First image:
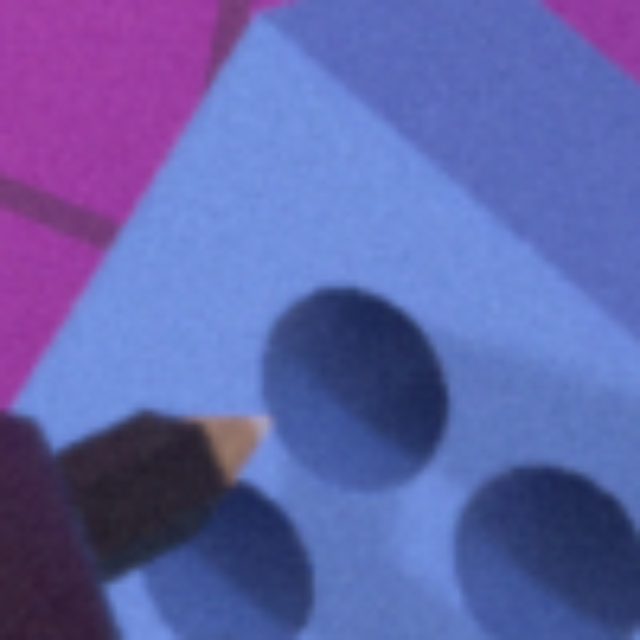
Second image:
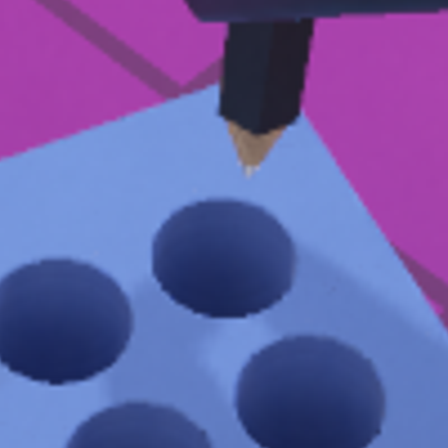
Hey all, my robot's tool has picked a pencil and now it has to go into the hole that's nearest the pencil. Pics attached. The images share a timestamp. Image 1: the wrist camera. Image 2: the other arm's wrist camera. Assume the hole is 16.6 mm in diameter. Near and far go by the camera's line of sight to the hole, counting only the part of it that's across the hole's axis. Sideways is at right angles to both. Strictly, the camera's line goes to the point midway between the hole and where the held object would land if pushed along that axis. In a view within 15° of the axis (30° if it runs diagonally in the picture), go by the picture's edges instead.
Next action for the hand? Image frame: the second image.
It's lined up and straight, so slide it straight in.
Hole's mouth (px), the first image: (351, 392)
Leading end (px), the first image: (265, 422)
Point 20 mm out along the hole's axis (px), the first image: (214, 465)
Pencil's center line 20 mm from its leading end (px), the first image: (113, 502)
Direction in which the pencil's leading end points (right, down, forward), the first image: [0.58, -0.09, 0.81]
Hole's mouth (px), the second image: (224, 256)
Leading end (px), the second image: (248, 173)
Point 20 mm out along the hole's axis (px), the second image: (237, 149)
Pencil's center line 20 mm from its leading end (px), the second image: (265, 56)
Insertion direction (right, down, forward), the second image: [-0.09, 0.66, 0.74]
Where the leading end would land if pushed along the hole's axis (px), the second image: (238, 248)
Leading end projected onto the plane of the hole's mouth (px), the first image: (361, 372)
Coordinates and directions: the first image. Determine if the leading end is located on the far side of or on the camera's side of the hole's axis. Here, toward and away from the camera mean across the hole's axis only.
Camera's side
